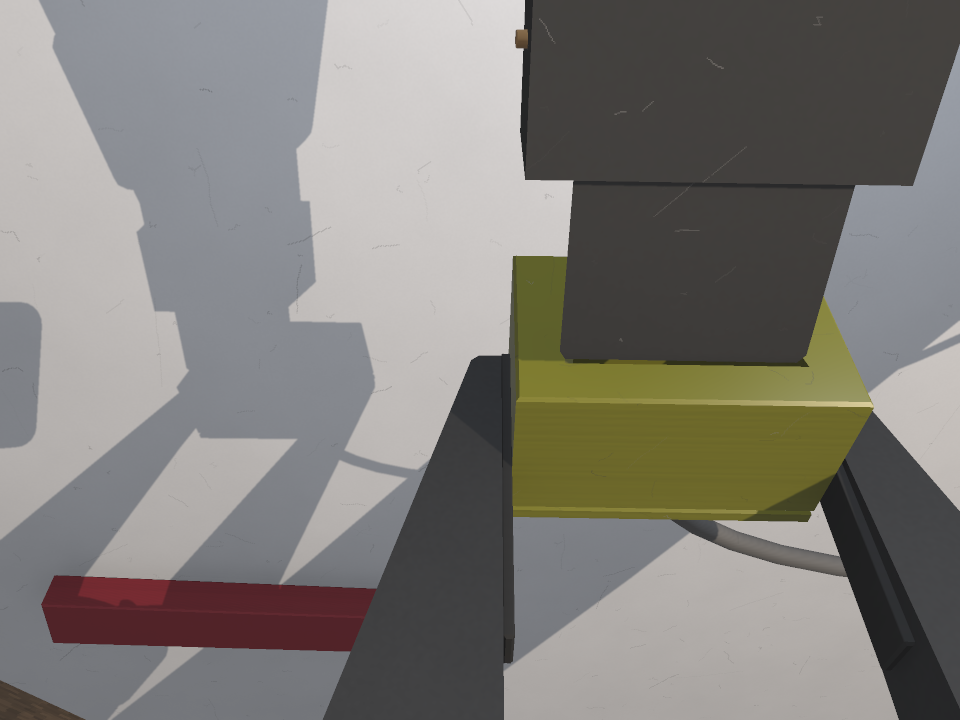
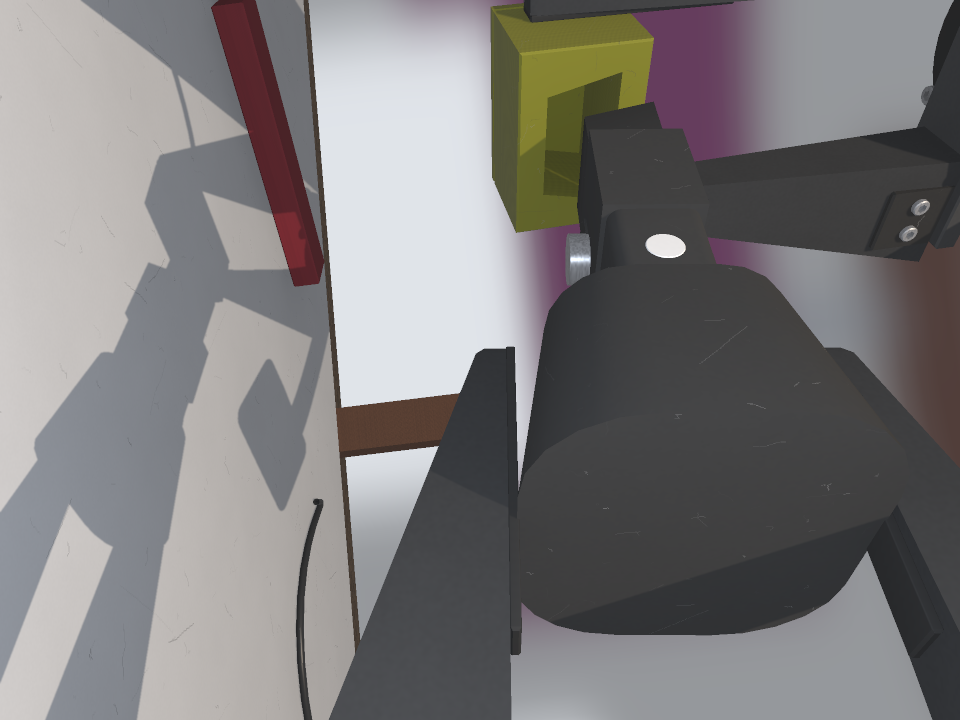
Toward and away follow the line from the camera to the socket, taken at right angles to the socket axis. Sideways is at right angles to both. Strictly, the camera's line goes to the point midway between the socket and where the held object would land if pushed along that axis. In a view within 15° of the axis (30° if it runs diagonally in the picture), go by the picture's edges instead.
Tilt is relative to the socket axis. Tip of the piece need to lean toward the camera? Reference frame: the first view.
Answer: No

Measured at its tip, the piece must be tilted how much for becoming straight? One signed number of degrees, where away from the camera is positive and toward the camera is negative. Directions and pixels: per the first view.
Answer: +13°

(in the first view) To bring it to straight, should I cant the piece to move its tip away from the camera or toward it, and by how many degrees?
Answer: Tip away from the camera, 13°

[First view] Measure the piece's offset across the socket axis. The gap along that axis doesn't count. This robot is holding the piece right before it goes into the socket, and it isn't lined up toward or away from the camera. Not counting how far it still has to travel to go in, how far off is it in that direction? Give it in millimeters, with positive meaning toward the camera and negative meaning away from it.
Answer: +6 mm

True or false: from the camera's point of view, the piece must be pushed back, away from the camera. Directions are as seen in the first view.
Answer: True

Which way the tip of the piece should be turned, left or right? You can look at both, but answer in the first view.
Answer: It should be turned to the left.

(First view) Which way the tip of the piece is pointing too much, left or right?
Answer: It points too much to the right.
